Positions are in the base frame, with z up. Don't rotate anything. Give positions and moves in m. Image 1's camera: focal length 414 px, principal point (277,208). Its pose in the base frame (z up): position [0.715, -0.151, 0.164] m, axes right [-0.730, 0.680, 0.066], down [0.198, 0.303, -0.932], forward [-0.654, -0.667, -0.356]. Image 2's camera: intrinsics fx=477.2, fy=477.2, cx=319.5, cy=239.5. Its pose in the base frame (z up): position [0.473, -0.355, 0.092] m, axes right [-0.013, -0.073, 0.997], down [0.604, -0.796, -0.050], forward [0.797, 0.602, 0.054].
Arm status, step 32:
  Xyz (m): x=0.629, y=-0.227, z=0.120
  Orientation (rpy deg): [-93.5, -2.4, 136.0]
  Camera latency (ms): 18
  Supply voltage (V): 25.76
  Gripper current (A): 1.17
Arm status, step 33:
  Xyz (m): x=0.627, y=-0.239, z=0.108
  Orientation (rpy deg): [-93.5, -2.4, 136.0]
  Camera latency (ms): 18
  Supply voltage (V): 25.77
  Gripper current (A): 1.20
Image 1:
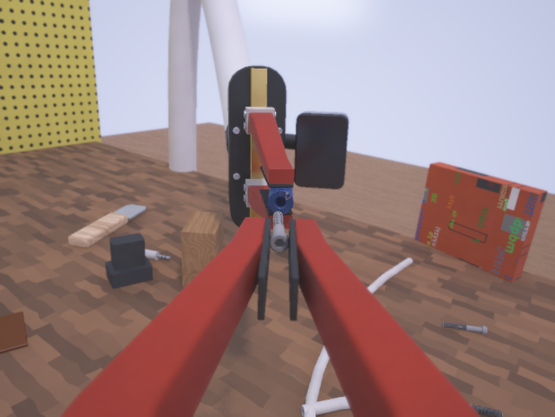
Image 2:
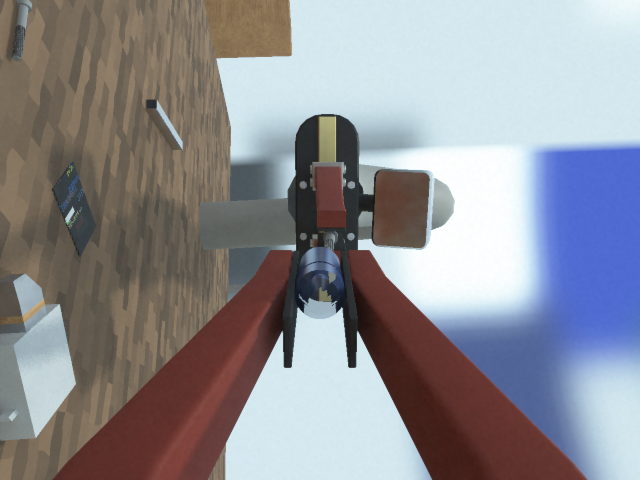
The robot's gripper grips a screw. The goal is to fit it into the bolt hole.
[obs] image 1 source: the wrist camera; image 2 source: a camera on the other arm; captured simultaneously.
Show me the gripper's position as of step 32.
x=0.629, y=-0.227, z=0.120
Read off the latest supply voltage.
25.77 V
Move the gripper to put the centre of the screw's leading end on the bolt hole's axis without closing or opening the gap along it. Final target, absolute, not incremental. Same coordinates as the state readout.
x=0.626, y=-0.238, z=0.105
